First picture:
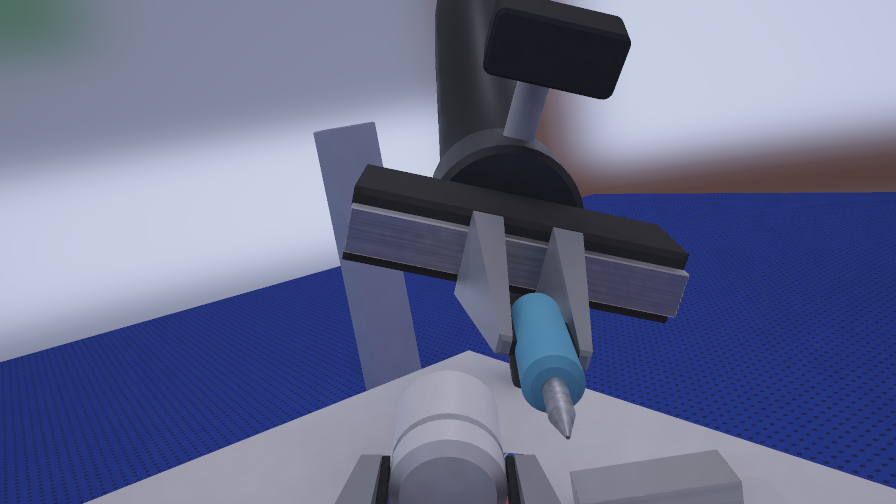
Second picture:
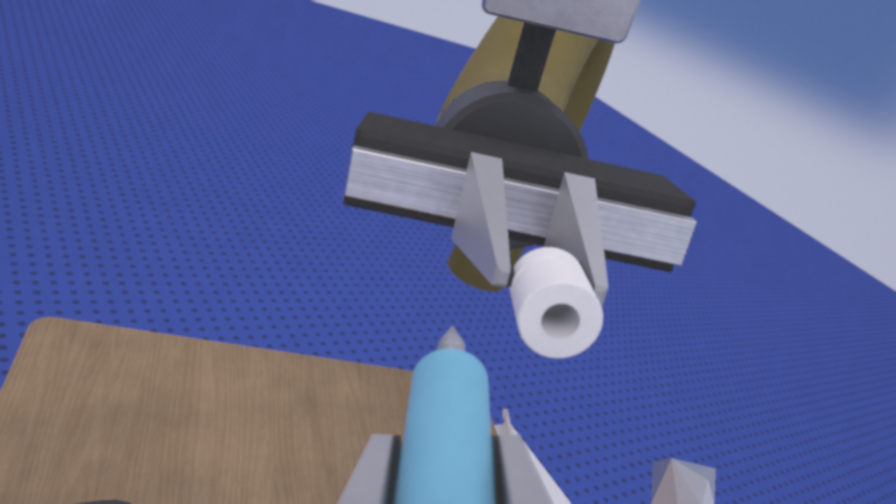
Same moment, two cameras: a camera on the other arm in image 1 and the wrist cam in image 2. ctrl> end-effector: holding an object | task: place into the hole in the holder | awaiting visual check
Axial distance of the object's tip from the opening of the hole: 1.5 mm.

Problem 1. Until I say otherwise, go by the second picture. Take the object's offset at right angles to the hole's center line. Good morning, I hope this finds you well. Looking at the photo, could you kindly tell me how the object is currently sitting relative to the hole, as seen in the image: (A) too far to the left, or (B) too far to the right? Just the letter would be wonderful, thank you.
A
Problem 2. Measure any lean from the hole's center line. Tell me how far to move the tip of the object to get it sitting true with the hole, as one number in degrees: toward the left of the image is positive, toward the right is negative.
2°
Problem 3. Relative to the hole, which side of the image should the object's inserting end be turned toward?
Left
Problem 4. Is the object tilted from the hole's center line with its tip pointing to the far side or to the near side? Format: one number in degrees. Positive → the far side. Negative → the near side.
-1
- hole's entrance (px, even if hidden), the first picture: (448, 414)
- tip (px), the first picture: (568, 437)
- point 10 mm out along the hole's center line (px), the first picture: (448, 388)
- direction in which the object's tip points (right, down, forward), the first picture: [-0.02, 0.28, -0.96]
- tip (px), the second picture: (452, 328)
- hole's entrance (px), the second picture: (560, 321)
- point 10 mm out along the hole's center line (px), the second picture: (567, 341)
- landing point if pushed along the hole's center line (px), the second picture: (452, 325)
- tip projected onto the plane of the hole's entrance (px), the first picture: (569, 442)
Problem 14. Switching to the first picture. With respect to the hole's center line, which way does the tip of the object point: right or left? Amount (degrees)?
left, 1 degree
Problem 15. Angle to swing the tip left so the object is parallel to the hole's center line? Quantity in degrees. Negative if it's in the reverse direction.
-1
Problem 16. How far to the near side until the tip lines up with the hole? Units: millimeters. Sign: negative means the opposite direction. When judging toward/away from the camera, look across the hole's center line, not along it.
+9.9
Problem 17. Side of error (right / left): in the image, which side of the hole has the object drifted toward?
Right
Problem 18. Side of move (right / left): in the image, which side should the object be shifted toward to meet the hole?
Left
